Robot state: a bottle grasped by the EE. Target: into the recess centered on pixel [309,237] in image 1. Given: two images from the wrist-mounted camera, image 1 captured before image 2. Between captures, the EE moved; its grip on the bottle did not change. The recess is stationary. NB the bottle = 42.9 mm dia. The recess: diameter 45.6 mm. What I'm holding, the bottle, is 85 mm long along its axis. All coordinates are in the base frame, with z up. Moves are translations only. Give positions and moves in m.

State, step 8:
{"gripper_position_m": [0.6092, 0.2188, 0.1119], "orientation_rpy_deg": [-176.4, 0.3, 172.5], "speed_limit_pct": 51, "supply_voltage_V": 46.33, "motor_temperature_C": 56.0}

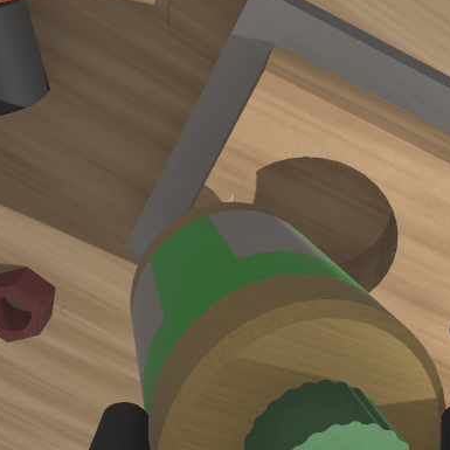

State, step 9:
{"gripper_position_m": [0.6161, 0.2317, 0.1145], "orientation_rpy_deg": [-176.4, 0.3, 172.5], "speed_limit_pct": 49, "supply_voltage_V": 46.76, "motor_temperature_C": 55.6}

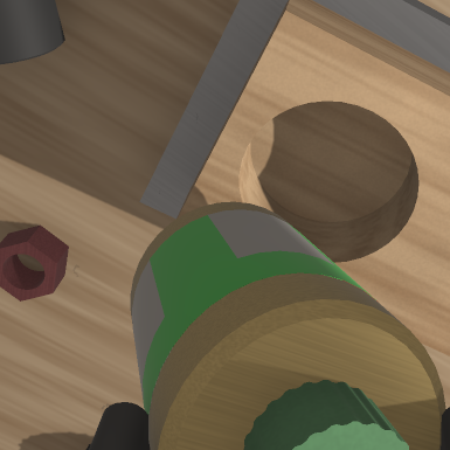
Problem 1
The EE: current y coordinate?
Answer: 0.2317
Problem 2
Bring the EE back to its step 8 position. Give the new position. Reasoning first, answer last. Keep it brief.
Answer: Now at [0.6161, 0.2317, 0.1145]
Move by [-0.0069, -0.0129, -0.0026]
x: 0.6161 - 0.0069 = 0.6092
y: 0.2317 - 0.0129 = 0.2188
z: 0.1145 - 0.0026 = 0.1119
Final answer: [0.6092, 0.2188, 0.1119]
